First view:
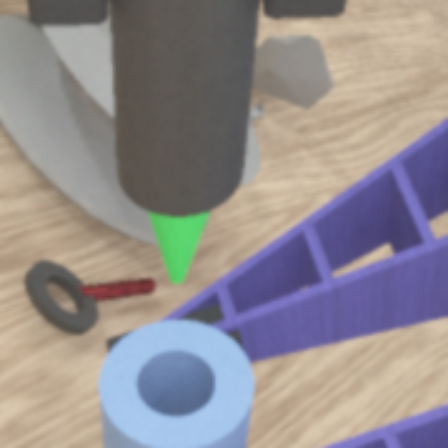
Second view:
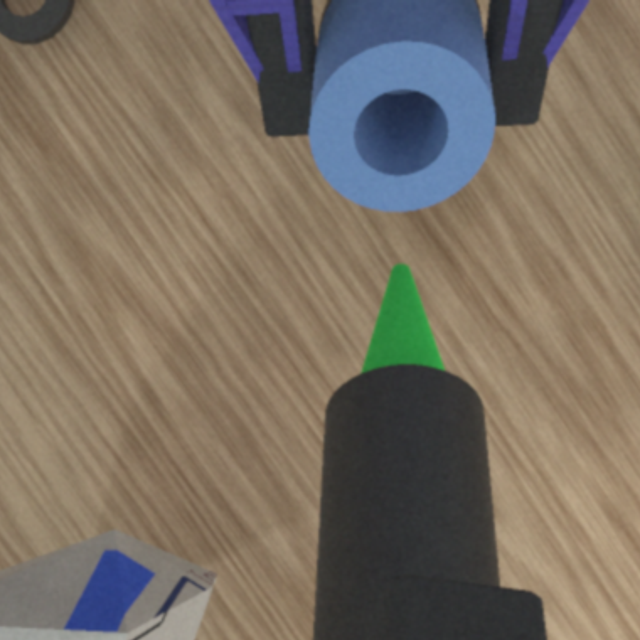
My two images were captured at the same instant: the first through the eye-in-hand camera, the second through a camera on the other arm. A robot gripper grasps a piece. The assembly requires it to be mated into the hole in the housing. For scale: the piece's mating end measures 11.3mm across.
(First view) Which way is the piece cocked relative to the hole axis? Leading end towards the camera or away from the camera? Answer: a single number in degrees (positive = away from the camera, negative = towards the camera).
+0.1
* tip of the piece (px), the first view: [177, 277]
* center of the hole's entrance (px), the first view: [176, 383]
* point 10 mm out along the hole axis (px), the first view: [177, 349]
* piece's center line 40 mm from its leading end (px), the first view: [182, 67]
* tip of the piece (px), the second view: [400, 270]
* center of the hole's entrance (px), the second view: [400, 134]
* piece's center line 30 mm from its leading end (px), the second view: [404, 471]
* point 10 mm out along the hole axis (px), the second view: [401, 177]
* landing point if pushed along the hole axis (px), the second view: [398, 136]
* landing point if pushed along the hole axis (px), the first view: [174, 382]
